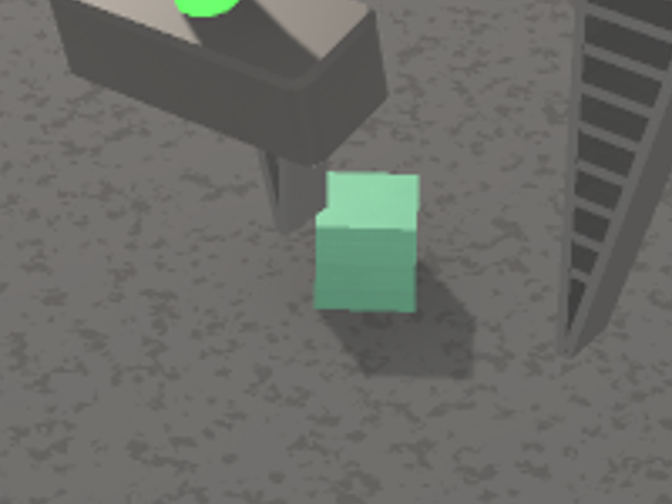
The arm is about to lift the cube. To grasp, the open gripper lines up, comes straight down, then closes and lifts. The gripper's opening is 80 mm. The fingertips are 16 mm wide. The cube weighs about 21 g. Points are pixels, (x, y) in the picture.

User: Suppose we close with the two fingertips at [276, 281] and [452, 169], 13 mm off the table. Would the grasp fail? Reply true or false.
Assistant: false
